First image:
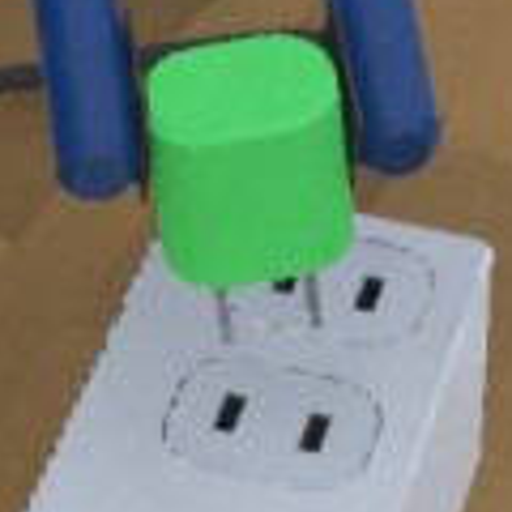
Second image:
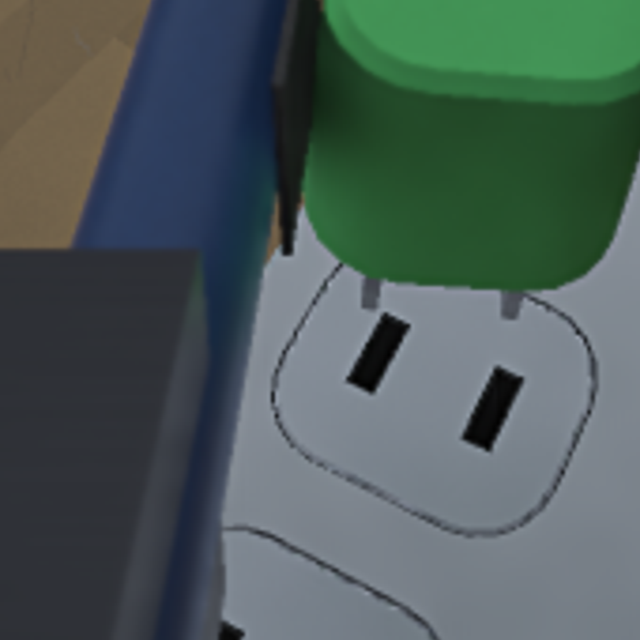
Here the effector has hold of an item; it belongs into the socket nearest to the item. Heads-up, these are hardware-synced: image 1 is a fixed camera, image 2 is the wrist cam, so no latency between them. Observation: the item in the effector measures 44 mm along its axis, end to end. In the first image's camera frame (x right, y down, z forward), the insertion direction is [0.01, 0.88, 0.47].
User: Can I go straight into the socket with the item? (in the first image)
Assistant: No. Tilt the item's tail end 7° to the right and 3° further from the camera, pivoting on its bottom. Roll it 26° clockwise, as seen from its tail end. Shift the item 0.8 mm to the right. Then slide it straight in.
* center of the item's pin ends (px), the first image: (269, 323)
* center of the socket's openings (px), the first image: (272, 422)
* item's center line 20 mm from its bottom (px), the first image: (255, 216)
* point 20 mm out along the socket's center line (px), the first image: (275, 315)
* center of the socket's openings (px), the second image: (435, 380)
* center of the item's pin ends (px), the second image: (439, 284)
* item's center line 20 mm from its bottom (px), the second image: (466, 158)
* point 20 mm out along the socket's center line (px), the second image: (430, 276)
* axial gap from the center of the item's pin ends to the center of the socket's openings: 18.7 mm
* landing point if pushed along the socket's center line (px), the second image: (443, 380)
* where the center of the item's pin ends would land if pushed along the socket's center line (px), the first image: (266, 423)

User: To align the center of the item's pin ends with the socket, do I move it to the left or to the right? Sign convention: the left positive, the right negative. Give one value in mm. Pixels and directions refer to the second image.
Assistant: +0.8

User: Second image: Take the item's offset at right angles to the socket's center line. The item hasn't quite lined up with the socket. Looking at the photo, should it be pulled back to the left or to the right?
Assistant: It should be pulled back to the left.

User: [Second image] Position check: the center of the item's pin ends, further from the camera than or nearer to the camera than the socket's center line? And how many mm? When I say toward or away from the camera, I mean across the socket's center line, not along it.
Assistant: nearer, 0.1 mm

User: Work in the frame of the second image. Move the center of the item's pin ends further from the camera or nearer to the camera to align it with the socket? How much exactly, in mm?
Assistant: further, 0.1 mm
